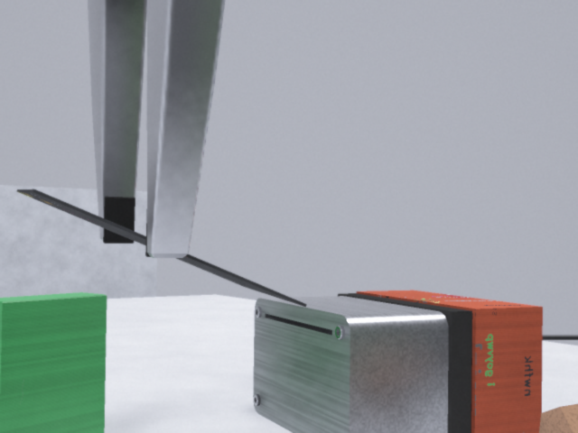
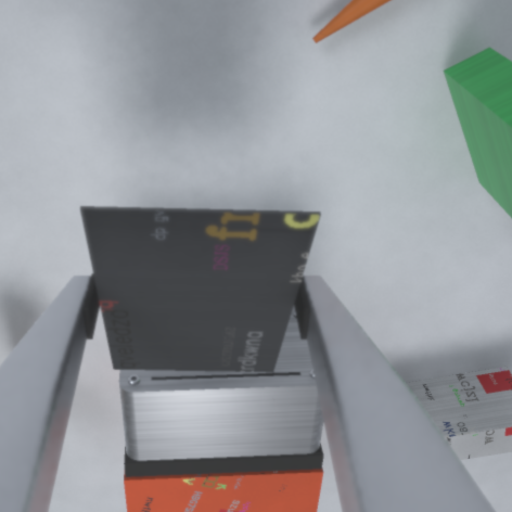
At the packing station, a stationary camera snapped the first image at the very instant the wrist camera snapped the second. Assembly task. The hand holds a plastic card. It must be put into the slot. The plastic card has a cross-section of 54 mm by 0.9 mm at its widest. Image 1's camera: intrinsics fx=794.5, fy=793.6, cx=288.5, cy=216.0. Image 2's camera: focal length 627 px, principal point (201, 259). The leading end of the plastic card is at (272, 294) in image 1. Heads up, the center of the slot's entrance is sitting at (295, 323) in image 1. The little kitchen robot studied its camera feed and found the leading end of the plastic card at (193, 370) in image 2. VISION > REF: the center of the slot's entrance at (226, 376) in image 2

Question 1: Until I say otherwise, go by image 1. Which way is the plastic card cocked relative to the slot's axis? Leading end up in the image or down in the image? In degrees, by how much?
22° down
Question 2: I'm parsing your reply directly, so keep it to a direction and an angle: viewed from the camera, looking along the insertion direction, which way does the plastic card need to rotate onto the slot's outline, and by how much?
counterclockwise 3°
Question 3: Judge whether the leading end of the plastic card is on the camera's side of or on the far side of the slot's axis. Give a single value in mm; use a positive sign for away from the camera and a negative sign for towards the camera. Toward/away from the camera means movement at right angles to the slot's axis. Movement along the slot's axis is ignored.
-13.5
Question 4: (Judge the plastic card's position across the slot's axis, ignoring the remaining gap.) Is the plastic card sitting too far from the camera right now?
No
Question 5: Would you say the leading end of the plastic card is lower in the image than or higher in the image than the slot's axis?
higher
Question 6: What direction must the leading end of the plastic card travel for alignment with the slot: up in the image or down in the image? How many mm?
10.0 mm down
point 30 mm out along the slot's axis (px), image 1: (215, 326)
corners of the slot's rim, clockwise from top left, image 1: (265, 313), (331, 329), (331, 335), (265, 318)
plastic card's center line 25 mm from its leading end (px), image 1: (207, 267)
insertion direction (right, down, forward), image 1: [0.91, 0.02, 0.42]
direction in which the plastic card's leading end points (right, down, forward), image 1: [0.84, 0.39, 0.37]
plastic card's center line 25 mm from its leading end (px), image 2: (195, 335)
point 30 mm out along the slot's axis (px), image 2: (228, 311)
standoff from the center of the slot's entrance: 14.5 mm
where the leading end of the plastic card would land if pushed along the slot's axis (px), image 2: (193, 400)
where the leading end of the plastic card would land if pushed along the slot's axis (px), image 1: (311, 294)
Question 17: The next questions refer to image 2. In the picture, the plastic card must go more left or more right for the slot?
More right
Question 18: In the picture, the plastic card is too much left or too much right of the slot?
Too much left
